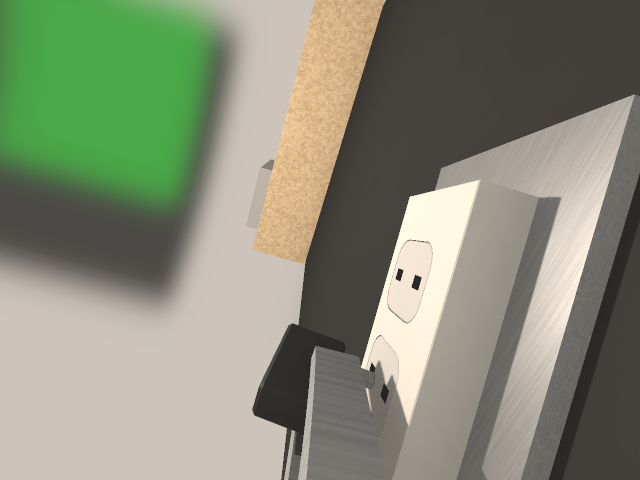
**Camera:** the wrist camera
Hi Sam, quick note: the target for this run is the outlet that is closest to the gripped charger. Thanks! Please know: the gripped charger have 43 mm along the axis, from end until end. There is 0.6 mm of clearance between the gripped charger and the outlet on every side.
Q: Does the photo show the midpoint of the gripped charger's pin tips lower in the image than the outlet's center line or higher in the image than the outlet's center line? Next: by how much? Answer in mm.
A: lower, 7.7 mm
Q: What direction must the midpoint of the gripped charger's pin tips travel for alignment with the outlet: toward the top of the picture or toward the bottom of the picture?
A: up
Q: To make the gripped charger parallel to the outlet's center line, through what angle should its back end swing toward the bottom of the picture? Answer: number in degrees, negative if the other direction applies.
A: 6
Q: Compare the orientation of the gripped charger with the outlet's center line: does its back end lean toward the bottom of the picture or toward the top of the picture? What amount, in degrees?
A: up, 6 degrees
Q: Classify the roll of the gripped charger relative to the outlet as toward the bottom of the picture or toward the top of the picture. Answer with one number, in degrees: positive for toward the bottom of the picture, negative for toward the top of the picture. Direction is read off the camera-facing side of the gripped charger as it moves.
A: 20
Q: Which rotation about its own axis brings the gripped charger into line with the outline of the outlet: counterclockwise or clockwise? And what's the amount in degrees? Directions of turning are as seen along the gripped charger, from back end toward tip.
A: counterclockwise, 20 degrees
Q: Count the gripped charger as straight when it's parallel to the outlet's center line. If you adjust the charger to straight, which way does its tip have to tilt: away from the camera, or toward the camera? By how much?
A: Away from the camera, 7 degrees
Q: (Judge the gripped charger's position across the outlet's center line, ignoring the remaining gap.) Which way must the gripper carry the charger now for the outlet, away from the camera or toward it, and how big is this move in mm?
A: Away from the camera, 4.6 mm.
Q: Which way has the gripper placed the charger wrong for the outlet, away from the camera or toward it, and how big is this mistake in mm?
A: Toward the camera, 4.6 mm.
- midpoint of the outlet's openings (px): [377, 381]
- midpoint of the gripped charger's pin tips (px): [372, 400]
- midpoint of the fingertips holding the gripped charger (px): [326, 377]
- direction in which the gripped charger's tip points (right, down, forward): [0.94, 0.33, -0.07]
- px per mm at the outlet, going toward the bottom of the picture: 2.5
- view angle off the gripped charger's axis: 79 degrees
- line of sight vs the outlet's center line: 71 degrees
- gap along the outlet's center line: 2.5 mm
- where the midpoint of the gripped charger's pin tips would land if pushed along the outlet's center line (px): [378, 401]
